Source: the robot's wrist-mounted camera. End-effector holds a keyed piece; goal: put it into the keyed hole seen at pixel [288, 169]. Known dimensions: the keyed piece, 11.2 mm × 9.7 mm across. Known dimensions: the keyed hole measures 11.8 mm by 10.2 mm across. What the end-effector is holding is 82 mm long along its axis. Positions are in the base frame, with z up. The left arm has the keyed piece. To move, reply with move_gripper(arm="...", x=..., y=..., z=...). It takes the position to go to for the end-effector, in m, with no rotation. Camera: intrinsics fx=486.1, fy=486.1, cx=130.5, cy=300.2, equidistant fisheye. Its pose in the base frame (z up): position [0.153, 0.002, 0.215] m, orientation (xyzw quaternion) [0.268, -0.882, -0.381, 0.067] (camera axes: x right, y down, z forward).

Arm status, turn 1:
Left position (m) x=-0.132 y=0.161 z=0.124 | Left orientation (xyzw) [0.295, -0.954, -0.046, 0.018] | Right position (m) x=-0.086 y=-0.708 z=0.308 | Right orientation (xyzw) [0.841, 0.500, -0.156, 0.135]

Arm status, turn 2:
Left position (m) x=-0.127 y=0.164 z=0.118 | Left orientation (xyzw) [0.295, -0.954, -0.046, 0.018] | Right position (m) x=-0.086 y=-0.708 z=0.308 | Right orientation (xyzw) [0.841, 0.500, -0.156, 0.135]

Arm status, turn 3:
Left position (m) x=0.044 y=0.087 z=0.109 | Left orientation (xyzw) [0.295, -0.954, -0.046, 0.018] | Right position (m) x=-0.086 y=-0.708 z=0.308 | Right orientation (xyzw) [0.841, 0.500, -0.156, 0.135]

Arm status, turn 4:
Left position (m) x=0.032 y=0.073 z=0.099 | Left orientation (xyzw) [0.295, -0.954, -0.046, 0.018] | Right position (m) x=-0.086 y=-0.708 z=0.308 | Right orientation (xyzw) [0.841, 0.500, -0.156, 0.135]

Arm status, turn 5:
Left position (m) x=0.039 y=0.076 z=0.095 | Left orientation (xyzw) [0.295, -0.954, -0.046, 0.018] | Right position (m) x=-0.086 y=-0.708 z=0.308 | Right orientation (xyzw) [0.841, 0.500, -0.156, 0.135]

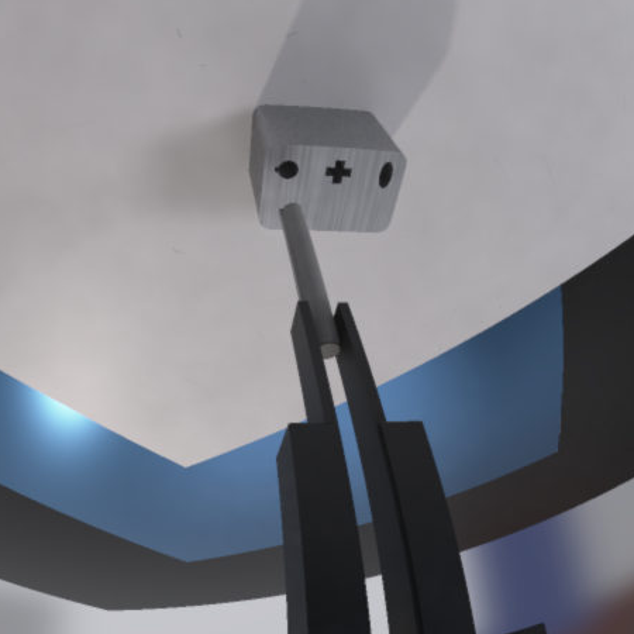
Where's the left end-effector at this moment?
x=0.039 y=0.076 z=0.095
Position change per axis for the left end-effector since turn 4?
x=0.007 y=0.003 z=-0.004
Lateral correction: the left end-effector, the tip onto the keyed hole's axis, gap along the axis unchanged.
move_gripper(arm="left", x=0.046, y=0.067, z=0.095)
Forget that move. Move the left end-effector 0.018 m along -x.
move_gripper(arm="left", x=0.021, y=0.076, z=0.095)
